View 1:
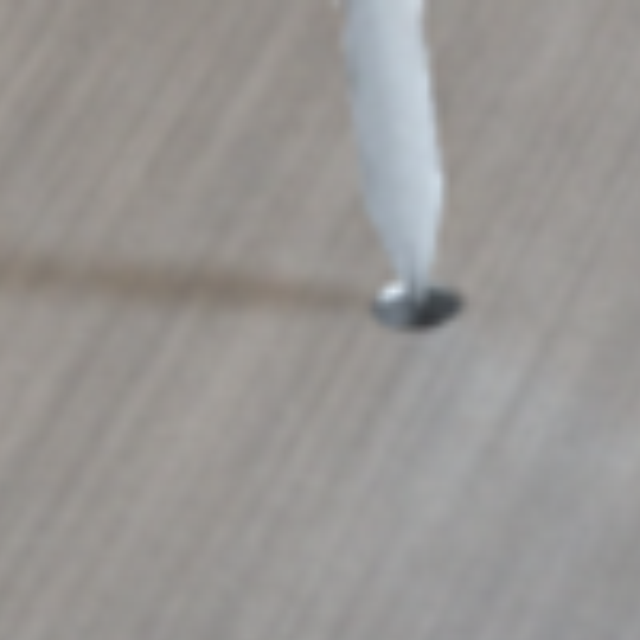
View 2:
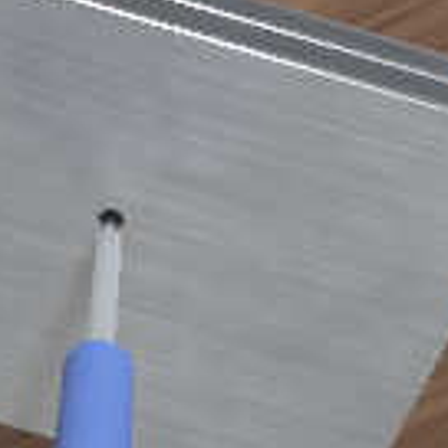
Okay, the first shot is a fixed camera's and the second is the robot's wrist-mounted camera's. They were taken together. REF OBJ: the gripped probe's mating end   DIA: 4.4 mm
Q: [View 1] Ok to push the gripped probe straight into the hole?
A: Yes. It's lined up and straight, so push it straight in.
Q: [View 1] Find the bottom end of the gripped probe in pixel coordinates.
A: (417, 303)
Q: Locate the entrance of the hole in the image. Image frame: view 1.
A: (418, 306)
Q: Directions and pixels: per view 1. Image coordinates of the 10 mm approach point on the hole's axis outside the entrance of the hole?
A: (397, 144)
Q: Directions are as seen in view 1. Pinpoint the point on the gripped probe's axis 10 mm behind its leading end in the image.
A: (396, 141)
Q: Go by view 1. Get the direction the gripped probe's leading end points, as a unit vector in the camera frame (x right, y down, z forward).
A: [0.06, 0.73, 0.68]
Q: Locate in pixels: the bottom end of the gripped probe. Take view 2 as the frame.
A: (110, 222)
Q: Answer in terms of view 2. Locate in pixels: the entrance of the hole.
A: (110, 221)
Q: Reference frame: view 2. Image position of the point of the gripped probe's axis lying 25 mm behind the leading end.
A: (103, 310)
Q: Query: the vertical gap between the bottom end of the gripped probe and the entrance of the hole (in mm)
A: 0.2
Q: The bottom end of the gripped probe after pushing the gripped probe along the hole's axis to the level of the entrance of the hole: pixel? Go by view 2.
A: (110, 221)
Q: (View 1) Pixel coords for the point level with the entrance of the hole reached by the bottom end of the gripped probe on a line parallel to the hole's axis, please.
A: (417, 306)
